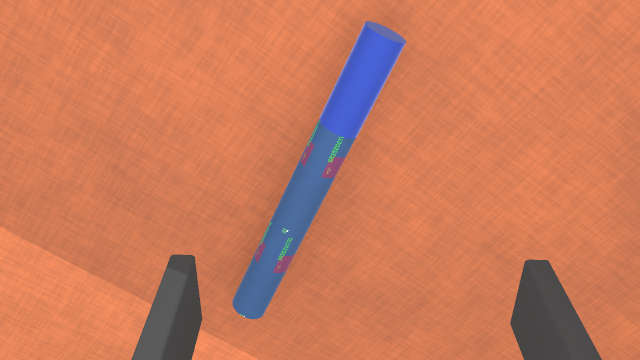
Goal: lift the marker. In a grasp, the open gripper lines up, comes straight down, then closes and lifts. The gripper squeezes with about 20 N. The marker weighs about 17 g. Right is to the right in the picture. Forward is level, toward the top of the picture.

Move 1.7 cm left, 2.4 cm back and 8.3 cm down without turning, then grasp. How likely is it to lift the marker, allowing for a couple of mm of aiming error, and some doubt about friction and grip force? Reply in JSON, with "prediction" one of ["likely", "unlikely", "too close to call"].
{"prediction": "unlikely"}
